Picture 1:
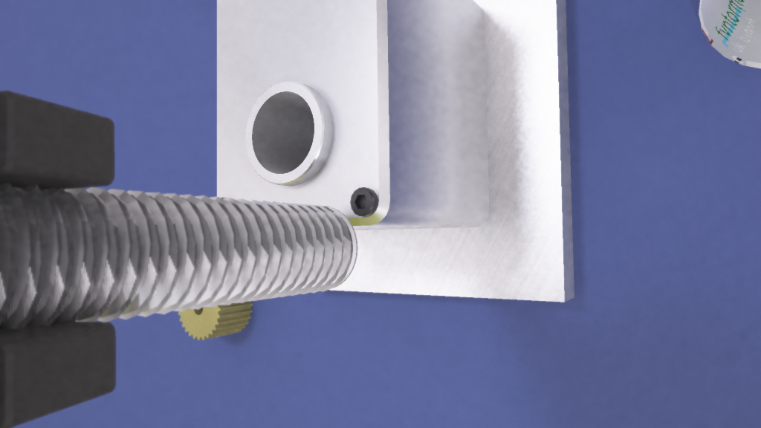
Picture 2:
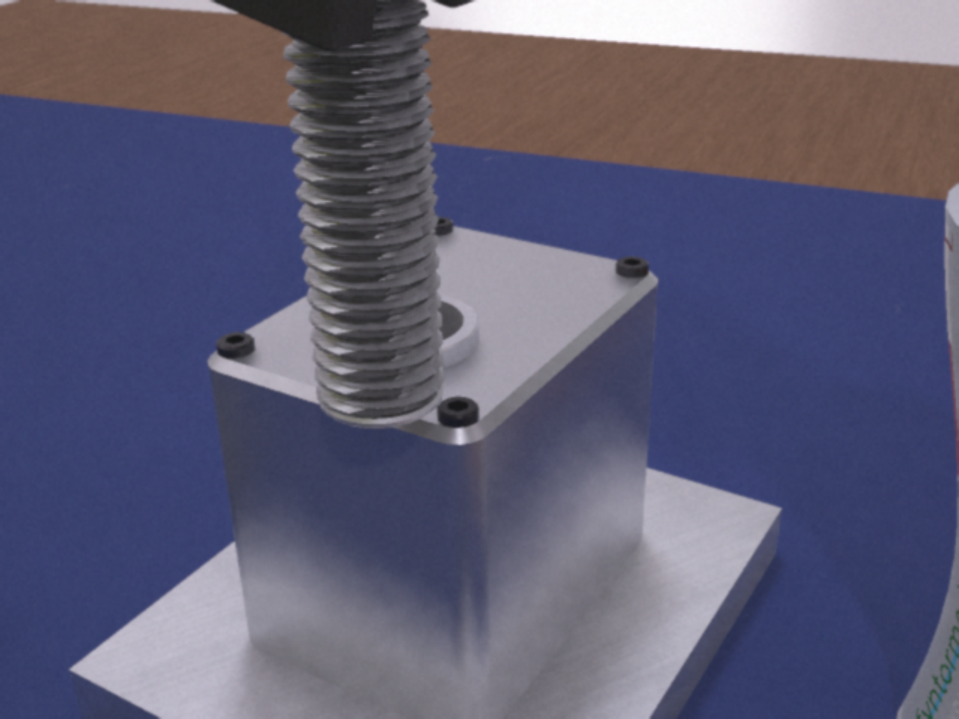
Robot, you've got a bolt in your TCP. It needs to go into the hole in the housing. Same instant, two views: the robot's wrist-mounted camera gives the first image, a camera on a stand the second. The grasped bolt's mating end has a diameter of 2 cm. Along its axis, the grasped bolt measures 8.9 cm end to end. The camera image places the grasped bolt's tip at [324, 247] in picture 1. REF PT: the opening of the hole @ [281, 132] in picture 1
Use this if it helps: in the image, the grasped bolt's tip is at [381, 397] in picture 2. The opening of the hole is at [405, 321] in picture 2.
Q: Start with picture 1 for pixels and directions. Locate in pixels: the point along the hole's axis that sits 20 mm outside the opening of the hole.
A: [221, 118]

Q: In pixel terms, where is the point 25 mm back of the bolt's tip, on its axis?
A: [245, 250]

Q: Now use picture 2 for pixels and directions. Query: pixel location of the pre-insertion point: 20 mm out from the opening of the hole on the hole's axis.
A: [400, 217]

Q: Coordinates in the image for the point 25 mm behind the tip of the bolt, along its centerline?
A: [370, 247]

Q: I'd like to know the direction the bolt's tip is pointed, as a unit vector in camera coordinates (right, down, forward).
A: [0.02, 0.88, 0.47]

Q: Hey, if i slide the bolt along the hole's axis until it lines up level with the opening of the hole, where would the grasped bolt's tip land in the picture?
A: [382, 415]

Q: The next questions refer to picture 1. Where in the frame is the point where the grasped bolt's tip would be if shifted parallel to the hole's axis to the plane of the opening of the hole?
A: [333, 247]

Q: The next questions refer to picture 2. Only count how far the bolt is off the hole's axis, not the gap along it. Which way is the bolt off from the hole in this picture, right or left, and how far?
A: Left, 4.8 mm

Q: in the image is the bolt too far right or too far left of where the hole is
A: too far left

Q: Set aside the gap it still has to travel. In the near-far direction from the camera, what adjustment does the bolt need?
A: Move it farther from the camera.

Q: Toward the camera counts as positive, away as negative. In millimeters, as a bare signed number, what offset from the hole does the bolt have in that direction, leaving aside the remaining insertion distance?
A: 32.9

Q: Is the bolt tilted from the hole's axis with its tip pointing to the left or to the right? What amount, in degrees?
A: 0 degrees
